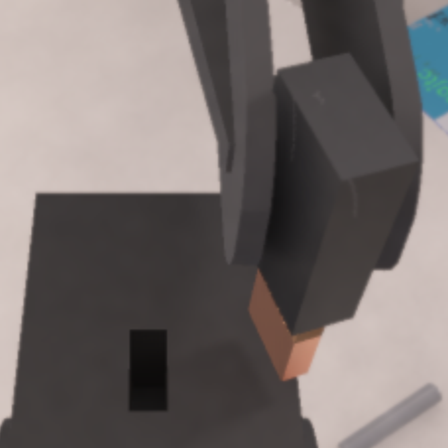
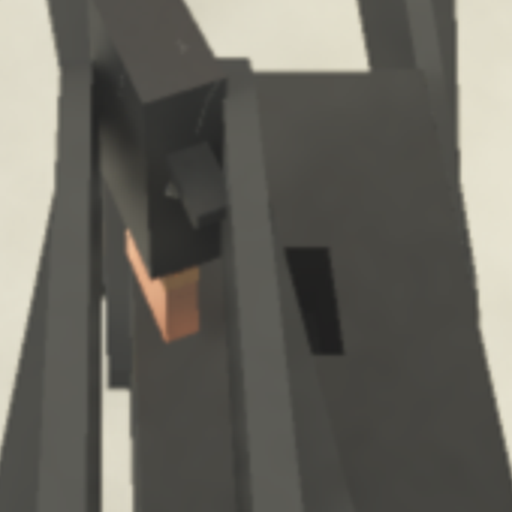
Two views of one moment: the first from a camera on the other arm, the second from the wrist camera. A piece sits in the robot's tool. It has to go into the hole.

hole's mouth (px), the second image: (313, 299)
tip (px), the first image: (276, 342)
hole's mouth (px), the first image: (148, 369)
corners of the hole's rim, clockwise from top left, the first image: (130, 329), (167, 329), (167, 411), (128, 411)
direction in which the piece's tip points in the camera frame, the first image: [-0.04, 0.57, 0.82]
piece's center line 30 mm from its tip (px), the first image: (341, 129)
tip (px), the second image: (162, 294)
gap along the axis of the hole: 3.1 mm
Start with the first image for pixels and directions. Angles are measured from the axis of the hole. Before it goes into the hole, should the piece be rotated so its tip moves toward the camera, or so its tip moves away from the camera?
It should be rotated so its tip moves toward the camera.
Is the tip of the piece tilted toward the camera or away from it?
away
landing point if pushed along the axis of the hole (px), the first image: (273, 360)
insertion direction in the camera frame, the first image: [0.00, 0.62, 0.78]
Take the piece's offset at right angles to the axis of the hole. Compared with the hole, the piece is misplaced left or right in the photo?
Right
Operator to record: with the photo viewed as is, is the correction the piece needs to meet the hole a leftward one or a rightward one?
Leftward
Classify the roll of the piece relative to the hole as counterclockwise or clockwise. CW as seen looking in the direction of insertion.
counterclockwise
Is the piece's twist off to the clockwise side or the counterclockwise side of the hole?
counterclockwise
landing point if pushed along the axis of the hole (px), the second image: (161, 312)
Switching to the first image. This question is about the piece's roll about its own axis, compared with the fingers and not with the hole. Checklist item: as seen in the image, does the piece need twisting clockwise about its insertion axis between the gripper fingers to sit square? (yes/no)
Yes
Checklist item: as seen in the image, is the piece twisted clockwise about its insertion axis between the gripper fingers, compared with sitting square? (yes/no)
No
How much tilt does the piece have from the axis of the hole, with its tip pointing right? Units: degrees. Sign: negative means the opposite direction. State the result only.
-3
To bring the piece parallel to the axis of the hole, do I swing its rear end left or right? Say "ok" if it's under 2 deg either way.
left
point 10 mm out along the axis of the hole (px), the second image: (326, 236)
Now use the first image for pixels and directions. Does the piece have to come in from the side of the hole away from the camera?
Yes
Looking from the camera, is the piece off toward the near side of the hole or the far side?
Far side
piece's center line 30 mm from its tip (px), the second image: (154, 45)
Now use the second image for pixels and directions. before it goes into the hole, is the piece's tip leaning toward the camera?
yes
